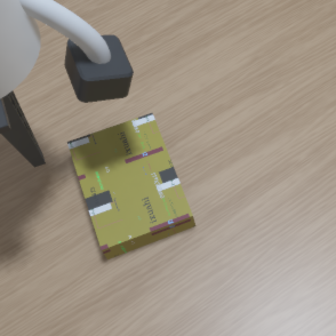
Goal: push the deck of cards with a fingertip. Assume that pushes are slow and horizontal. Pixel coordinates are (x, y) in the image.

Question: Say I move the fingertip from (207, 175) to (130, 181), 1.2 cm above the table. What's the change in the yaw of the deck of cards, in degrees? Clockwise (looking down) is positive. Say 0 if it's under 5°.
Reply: 0
